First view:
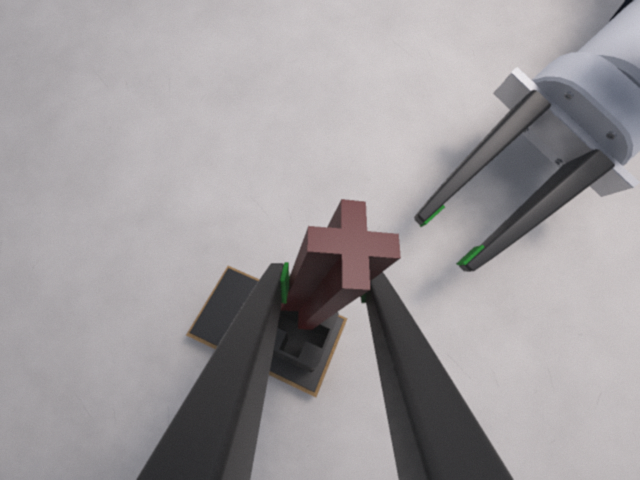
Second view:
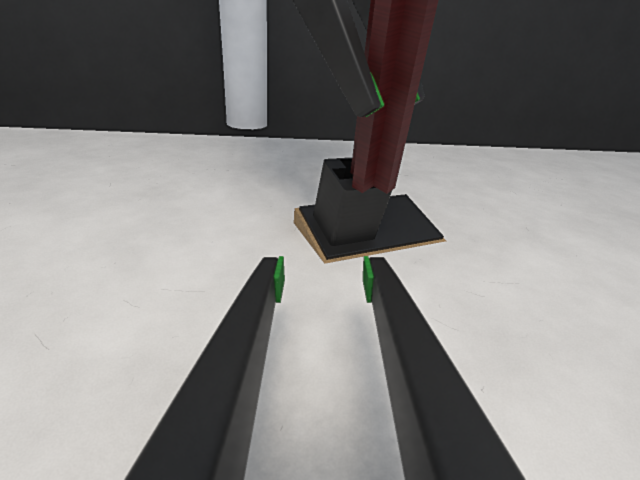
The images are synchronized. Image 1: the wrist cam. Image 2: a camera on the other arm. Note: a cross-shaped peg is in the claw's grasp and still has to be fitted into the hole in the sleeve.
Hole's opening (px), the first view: (300, 327)
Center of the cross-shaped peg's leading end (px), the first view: (305, 304)
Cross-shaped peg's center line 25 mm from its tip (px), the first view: (312, 296)
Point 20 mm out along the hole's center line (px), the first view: (301, 320)
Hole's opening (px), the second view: (358, 172)
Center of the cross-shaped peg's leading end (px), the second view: (372, 180)
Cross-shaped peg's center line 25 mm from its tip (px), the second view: (378, 145)
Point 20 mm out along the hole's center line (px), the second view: (366, 144)
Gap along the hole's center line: 2.2 mm
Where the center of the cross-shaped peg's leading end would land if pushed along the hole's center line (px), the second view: (371, 183)
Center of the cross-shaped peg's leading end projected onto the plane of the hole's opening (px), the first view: (305, 305)
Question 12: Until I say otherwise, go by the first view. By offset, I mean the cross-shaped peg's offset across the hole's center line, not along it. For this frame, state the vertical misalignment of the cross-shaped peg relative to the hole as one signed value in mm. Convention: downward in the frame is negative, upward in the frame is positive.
+13.3 mm
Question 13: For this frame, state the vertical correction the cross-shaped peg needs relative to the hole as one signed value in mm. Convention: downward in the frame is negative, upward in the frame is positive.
-13.3 mm
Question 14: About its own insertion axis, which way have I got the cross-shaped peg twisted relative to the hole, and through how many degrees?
Counterclockwise, through 23 degrees.
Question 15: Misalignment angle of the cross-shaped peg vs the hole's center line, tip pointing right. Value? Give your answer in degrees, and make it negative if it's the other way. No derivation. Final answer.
-7
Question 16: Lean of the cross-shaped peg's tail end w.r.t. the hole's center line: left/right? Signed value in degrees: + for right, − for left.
7
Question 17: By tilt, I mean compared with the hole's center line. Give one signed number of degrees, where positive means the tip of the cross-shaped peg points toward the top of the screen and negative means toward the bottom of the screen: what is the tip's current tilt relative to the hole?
3
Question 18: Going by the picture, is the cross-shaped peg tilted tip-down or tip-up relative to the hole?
tip-up
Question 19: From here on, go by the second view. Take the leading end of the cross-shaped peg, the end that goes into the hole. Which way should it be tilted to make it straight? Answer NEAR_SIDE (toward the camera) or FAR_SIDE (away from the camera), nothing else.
NEAR_SIDE
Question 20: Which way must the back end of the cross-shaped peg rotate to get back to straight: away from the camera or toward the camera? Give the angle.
Away from the camera, 4°
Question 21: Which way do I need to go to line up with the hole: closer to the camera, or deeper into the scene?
Deeper into the scene.
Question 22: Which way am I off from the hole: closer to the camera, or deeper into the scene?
Closer to the camera.
